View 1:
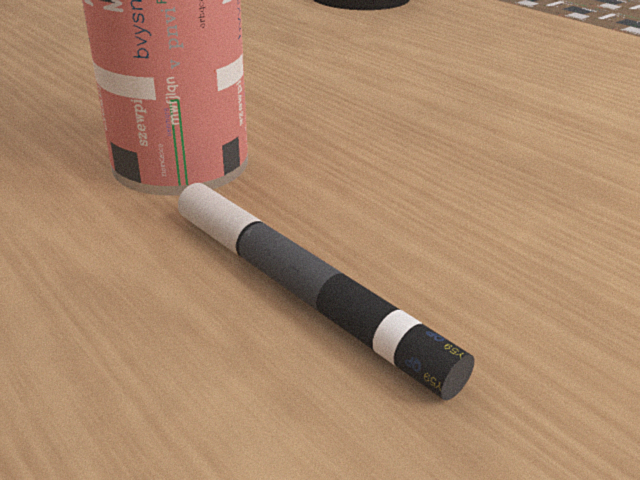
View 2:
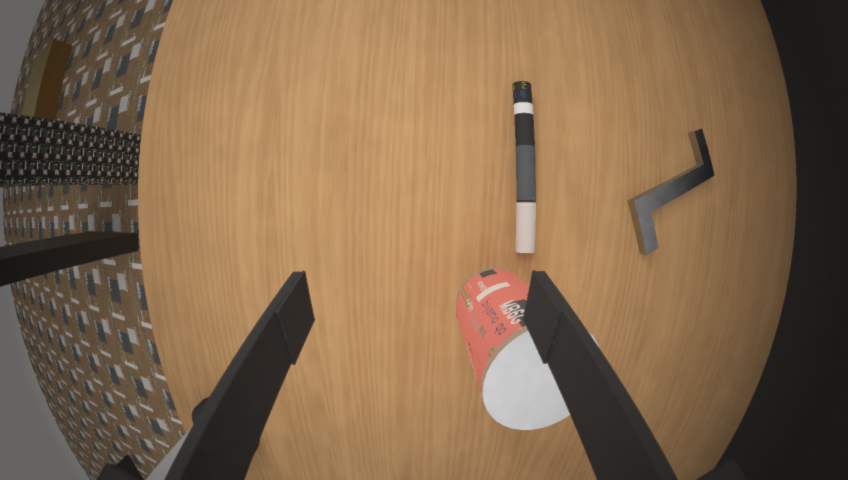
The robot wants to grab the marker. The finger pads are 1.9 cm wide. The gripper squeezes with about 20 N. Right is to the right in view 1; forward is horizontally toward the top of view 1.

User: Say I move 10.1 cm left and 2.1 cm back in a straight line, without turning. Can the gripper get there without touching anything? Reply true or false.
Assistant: true
